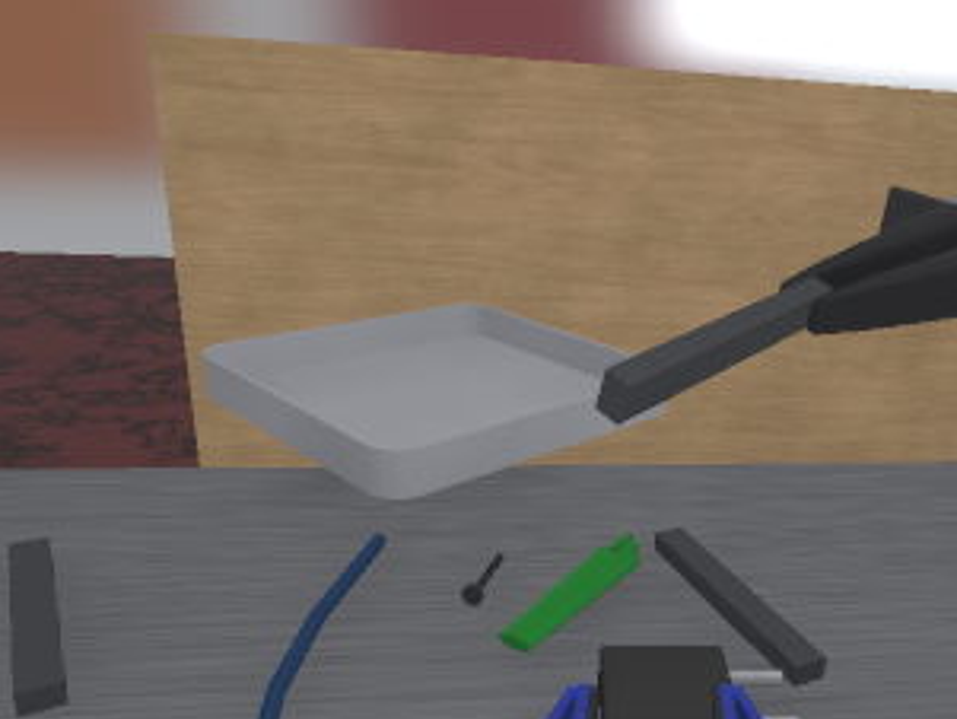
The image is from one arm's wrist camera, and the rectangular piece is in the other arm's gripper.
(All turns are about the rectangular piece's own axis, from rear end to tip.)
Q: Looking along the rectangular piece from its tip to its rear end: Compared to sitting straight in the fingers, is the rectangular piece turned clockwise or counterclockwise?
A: Clockwise
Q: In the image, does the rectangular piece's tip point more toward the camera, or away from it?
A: Toward
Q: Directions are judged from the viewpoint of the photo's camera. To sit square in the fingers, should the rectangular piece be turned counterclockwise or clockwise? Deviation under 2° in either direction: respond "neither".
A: Counterclockwise
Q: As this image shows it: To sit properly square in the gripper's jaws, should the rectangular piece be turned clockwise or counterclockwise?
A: Counterclockwise
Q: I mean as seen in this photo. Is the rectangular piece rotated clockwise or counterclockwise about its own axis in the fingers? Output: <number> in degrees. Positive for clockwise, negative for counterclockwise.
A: +13
